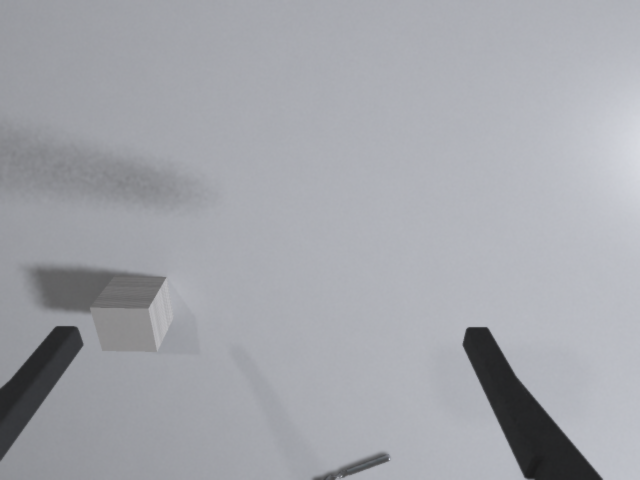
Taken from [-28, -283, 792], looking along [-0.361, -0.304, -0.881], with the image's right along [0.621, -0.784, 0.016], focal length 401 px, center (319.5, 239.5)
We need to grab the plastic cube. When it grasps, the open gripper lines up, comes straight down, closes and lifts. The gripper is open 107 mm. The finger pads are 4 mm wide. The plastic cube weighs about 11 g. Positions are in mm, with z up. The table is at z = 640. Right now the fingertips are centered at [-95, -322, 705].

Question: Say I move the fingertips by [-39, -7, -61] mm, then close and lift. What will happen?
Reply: A finger hits the plastic cube on the way in.

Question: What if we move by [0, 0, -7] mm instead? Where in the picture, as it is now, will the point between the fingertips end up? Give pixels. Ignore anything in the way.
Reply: [276, 320]

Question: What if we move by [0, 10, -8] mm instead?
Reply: [248, 300]
